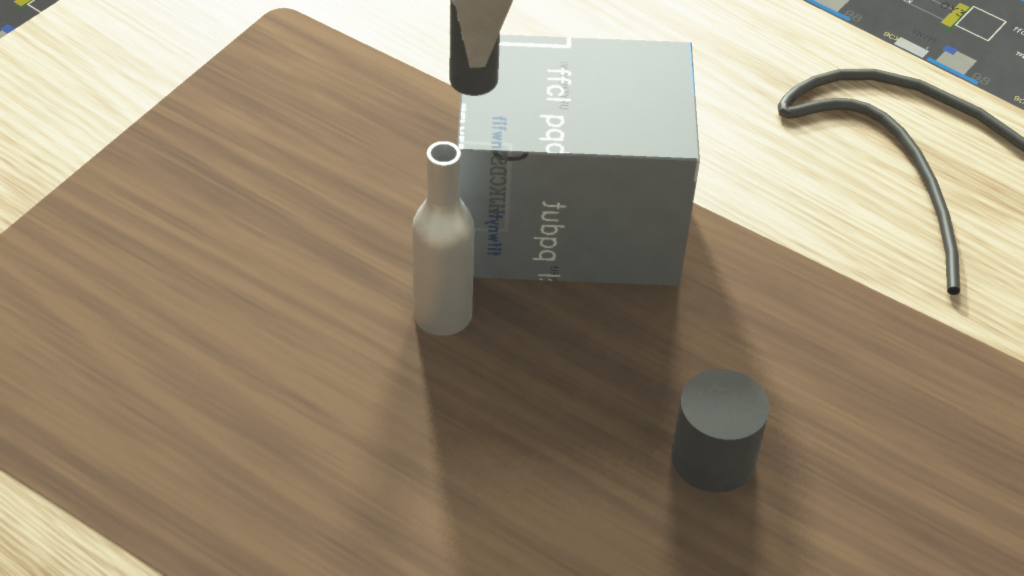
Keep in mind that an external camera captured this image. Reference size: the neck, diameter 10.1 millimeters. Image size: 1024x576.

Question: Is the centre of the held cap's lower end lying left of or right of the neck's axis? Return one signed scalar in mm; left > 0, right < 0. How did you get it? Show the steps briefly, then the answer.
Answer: Leading end at (473, 79), neck at (443, 153)
Gap along the axis ≈ 29.5 mm
Pushed straight on, it lands at (471, 152)
Its miss has a component of 28.2 px right
Scale that way ≈ 3.33 px/mm
Offset = 28.2 / 3.33 = 8.5 mm
Final answer: -8.5
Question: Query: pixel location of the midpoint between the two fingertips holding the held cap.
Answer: (473, 39)
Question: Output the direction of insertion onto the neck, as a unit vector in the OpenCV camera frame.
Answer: [-0.03, 0.65, 0.76]
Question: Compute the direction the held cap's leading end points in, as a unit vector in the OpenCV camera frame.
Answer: [-0.04, 0.63, 0.77]
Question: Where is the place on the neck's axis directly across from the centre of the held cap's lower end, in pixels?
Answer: (444, 79)
